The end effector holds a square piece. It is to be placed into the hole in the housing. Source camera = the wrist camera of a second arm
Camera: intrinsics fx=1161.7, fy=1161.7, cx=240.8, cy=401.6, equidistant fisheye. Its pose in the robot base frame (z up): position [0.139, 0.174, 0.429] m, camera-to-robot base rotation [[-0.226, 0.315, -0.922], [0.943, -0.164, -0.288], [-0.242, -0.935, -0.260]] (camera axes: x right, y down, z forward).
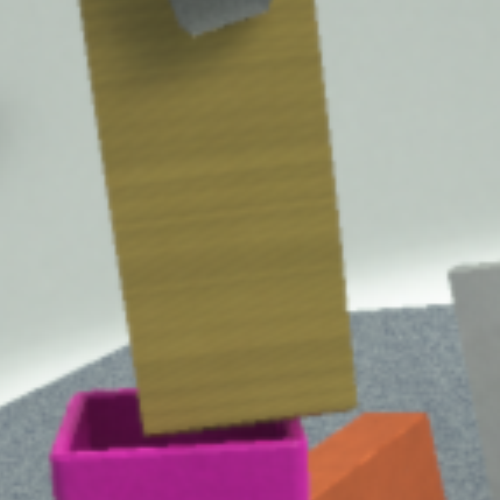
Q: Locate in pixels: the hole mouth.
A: [178, 414]
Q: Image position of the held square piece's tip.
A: [246, 391]
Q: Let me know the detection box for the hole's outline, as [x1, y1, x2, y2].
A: [66, 382, 289, 451]
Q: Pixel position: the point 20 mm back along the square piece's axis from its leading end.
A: [221, 196]
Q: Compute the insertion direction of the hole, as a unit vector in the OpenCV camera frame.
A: [0.05, 0.96, 0.27]
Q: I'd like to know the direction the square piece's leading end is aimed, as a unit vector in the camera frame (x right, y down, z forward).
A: [0.12, 0.93, 0.34]
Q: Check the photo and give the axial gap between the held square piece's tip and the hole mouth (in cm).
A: 0.16
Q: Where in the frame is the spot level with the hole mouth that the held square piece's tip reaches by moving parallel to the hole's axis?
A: [247, 406]
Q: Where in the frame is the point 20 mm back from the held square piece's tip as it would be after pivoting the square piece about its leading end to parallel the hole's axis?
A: [236, 193]
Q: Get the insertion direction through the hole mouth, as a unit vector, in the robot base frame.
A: [0.05, -0.19, -0.98]
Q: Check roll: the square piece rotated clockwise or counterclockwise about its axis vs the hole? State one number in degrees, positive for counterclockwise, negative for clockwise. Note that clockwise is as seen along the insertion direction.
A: 0.0
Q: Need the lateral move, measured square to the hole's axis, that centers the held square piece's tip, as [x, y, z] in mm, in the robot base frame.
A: [3.1, -6.2, 1.3]
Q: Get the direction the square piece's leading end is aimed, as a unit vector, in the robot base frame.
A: [-0.04, -0.14, -0.99]
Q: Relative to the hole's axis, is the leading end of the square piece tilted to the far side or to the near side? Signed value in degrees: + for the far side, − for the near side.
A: +4.2
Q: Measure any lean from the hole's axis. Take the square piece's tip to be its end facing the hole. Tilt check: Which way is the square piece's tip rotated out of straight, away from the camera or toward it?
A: The tip is rotated 4.2° away from the camera.
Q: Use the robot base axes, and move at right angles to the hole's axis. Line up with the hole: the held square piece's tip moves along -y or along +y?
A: -y
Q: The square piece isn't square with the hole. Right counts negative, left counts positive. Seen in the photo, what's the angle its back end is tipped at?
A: 4.3°
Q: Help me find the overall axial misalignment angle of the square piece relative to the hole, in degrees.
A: 6.0
